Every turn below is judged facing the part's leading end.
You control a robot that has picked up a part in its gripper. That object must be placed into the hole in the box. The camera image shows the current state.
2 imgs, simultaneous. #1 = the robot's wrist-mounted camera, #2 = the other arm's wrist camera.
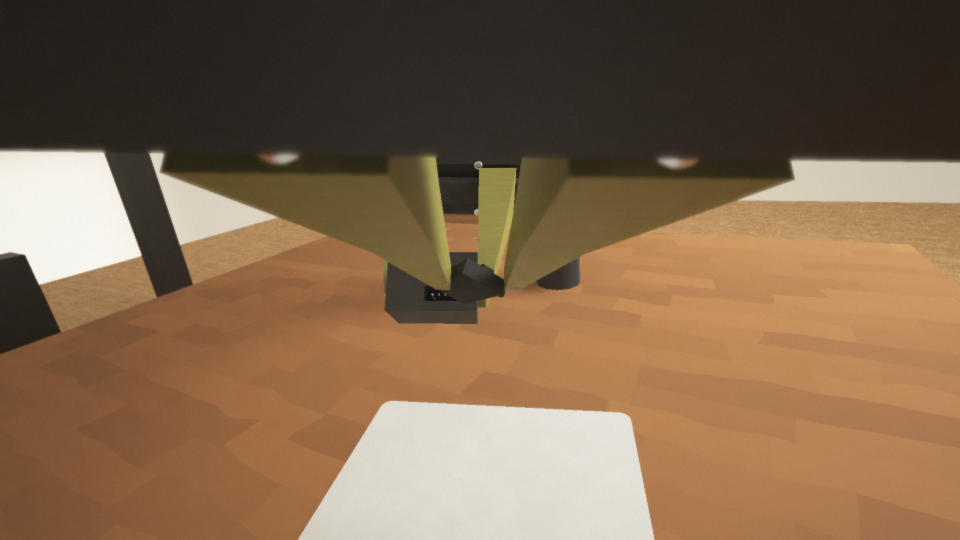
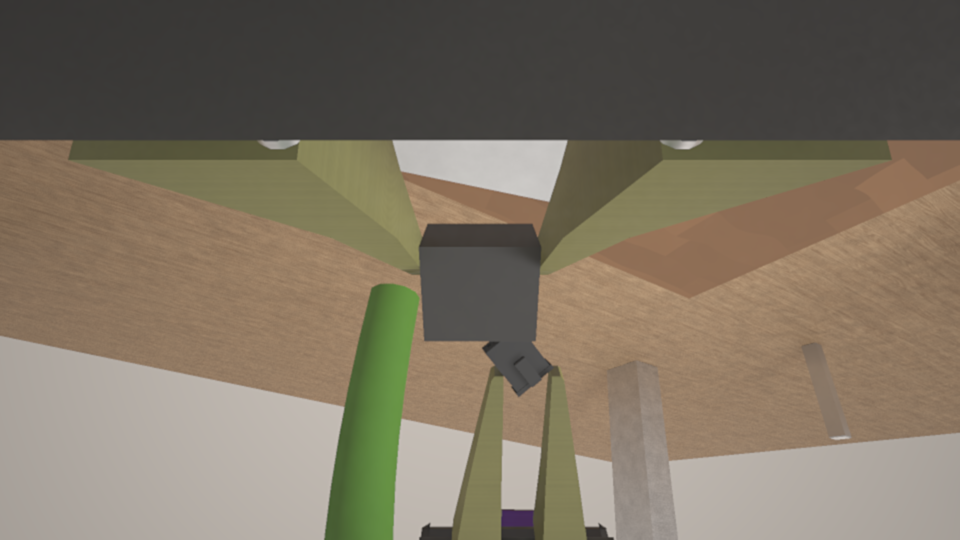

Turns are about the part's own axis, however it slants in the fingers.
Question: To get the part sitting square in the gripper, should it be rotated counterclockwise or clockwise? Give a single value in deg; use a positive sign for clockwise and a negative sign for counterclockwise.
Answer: 20
